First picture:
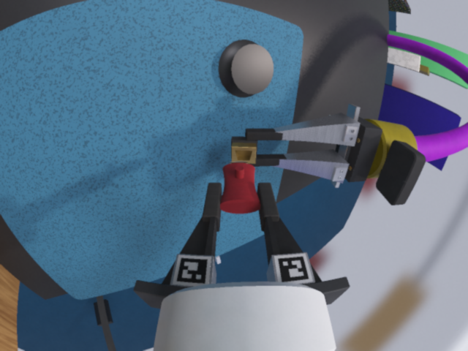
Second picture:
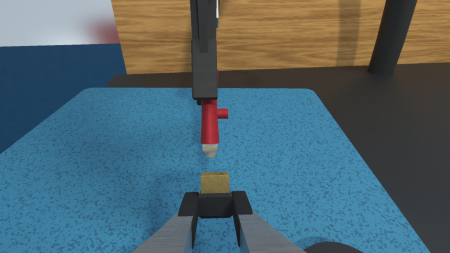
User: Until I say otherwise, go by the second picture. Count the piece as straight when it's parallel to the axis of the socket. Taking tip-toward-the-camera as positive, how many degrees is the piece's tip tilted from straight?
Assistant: -4 degrees
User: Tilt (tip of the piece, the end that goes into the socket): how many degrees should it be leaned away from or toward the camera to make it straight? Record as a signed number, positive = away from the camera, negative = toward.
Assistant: -4°
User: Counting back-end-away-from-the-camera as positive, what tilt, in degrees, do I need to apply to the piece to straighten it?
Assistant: 4 degrees
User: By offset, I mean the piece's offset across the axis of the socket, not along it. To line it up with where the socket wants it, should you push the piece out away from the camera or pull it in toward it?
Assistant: Pull in
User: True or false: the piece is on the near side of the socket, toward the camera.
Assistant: False
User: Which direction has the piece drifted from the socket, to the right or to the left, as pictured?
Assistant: It has drifted to the left.
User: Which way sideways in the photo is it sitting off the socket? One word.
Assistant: left
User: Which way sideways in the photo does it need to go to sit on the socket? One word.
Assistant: right
